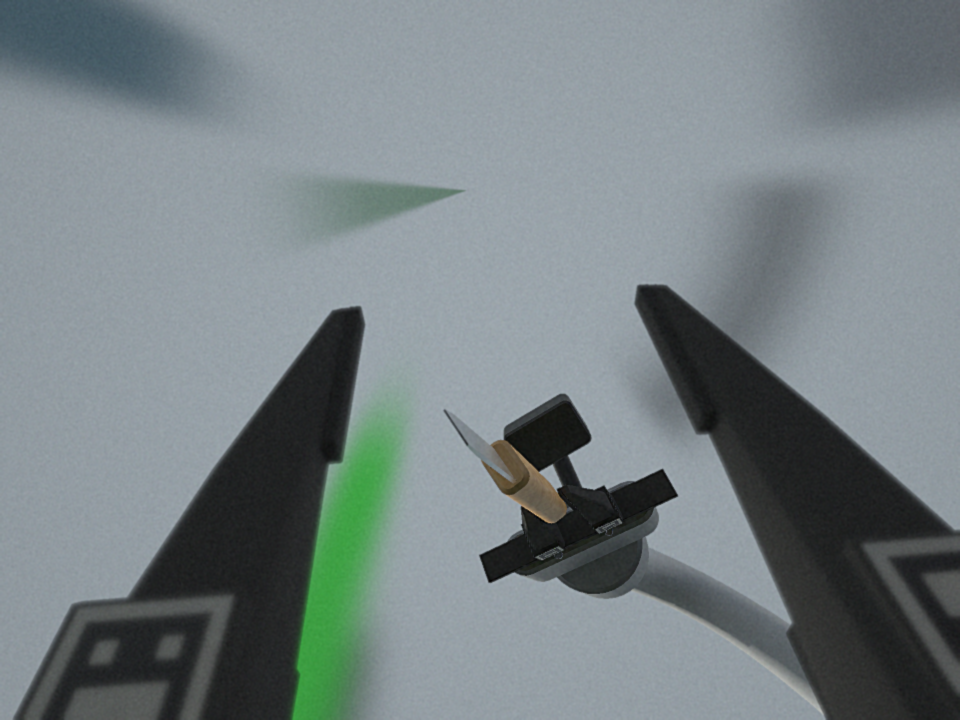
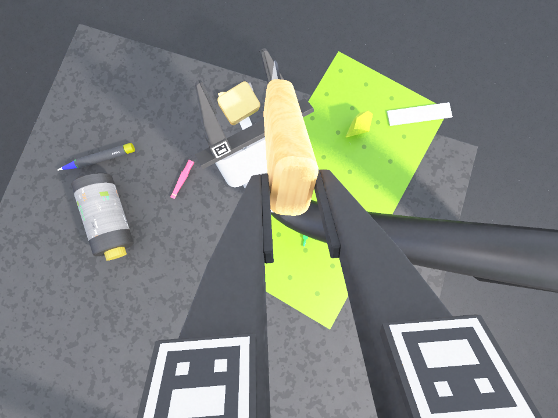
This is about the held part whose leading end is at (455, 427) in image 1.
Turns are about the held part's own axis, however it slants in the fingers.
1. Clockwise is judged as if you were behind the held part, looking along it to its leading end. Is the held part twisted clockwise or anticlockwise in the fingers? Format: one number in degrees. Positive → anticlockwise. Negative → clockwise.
-11.9
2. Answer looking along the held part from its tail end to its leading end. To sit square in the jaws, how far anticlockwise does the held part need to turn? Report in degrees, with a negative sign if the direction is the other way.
11.9
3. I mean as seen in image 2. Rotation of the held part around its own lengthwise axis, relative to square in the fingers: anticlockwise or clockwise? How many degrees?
11.9 deg clockwise
